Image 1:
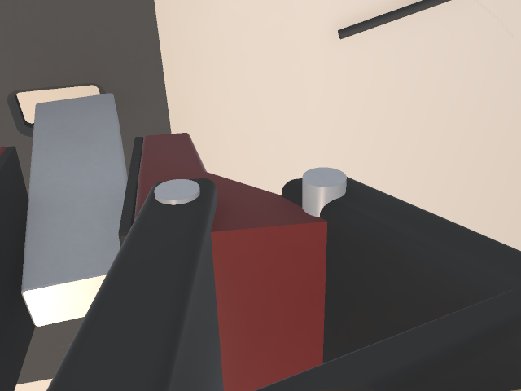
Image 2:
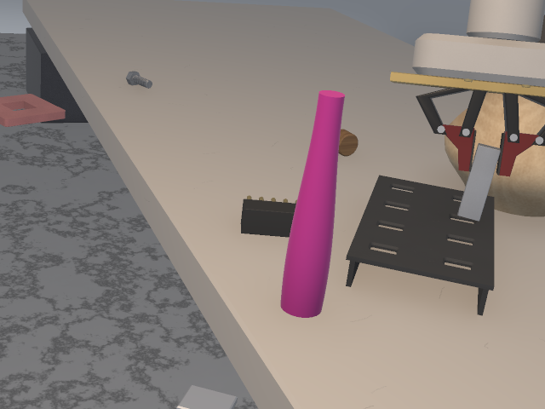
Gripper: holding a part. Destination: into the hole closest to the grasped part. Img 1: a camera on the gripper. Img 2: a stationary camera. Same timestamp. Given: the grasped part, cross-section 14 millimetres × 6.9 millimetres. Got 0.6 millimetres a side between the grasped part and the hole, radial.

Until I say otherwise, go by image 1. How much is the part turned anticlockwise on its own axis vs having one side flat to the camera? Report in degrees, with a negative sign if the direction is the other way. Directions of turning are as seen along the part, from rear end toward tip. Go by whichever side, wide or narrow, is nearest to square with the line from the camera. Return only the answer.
+10

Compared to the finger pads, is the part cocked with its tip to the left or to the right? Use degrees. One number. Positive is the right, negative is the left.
-8

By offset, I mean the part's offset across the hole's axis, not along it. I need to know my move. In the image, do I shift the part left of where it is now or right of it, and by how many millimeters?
Left of it, 3.2 mm

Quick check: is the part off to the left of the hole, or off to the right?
It's off to the right.

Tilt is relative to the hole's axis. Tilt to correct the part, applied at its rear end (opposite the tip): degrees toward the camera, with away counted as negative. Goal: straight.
-6°

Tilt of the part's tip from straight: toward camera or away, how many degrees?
Away, 6°
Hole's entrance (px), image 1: (60,110)
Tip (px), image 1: (78,113)
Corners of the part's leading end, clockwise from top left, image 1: (34,103), (113,92), (119,124), (44,135)
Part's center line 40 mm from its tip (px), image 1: (84,258)
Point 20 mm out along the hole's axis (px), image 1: (53,178)
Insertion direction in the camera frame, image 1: [-0.20, -0.67, 0.72]
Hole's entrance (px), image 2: (462,218)
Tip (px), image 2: (468,217)
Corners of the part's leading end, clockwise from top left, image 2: (457,212), (479,218), (479,221), (457,215)
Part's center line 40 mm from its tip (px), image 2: (486,157)
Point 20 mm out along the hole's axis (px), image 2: (469,189)
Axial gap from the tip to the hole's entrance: 1.7 mm
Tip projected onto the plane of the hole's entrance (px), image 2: (467,219)
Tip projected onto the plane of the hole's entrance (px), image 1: (78,108)
